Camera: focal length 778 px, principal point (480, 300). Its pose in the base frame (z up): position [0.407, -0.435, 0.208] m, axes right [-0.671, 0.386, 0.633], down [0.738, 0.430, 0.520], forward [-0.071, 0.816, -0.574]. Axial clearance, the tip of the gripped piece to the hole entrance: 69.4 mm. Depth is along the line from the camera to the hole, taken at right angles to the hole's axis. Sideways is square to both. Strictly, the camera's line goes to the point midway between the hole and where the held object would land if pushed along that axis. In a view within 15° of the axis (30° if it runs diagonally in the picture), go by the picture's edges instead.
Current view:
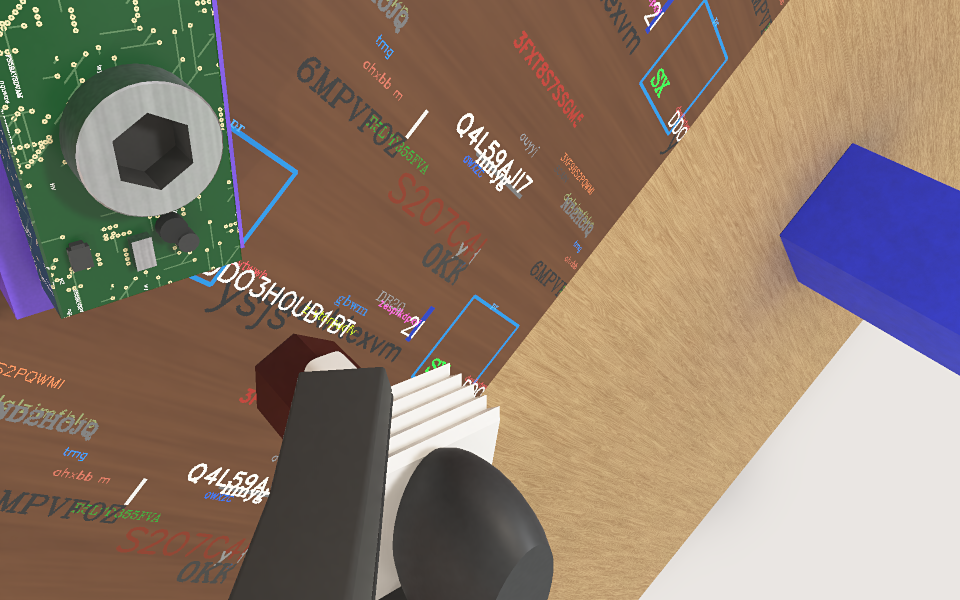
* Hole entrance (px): (154, 152)
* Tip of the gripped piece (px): (293, 371)
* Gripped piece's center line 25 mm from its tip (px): (374, 460)
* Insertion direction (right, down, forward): [-0.63, -0.52, 0.57]
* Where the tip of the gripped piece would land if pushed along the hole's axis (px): (138, 192)
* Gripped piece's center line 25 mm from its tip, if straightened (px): (375, 465)

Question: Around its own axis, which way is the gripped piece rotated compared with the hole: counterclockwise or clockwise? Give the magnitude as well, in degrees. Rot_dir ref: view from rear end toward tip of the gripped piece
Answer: 4° clockwise

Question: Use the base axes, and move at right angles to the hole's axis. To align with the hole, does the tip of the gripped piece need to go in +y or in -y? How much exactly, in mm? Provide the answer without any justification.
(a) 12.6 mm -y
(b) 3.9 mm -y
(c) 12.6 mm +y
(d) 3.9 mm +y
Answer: b

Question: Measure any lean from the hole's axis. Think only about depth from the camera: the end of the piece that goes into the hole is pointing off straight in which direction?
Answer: Away from the camera

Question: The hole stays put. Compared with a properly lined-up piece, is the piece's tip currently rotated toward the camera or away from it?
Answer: The tip is rotated 3° away from the camera.

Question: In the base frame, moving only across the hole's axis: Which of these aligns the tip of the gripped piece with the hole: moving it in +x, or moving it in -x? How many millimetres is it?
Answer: 9.0 mm -x

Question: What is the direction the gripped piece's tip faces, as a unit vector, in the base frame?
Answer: [0.03, 0.04, -1.00]

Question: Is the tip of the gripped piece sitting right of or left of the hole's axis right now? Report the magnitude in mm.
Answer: 8.2 mm left

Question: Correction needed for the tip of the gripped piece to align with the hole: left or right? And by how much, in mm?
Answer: 8.2 mm right

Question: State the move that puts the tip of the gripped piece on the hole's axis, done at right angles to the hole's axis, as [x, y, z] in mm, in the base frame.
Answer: [-9.0, -3.9, 0.0]

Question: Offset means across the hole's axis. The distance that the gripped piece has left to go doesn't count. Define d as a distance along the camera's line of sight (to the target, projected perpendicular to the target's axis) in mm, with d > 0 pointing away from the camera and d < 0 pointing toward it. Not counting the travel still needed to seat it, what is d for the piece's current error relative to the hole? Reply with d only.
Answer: 5.3

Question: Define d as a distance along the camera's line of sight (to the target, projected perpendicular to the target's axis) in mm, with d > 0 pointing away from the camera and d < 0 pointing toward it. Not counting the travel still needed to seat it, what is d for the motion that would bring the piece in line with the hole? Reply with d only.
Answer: -5.3

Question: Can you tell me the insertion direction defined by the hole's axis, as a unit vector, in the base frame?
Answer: [0.00, 0.00, -1.00]
